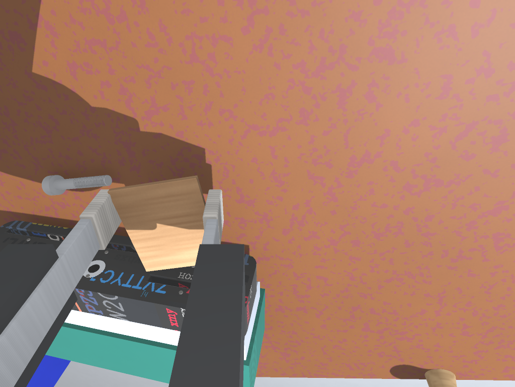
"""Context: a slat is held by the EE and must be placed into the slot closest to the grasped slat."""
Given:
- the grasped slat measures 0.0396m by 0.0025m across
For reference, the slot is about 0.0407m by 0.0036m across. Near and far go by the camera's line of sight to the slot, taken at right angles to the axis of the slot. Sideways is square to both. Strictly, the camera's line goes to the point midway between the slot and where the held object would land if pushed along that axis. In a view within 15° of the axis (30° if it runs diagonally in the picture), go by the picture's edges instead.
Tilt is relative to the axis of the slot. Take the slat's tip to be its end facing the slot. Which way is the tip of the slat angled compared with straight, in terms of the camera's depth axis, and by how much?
Toward the camera, 7.9°
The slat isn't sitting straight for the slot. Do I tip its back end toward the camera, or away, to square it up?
Toward
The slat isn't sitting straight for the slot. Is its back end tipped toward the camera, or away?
Away
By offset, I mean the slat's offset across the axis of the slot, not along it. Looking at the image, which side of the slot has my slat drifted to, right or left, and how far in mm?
Right, 1.8 mm
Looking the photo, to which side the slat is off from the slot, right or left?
Right
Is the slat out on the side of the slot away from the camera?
Yes
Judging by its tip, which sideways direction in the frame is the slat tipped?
Right
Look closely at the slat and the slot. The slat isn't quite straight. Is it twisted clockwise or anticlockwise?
anticlockwise
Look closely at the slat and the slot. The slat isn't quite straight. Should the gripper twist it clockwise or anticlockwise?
clockwise
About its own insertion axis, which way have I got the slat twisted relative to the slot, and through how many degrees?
Counterclockwise, through 11.9 degrees.
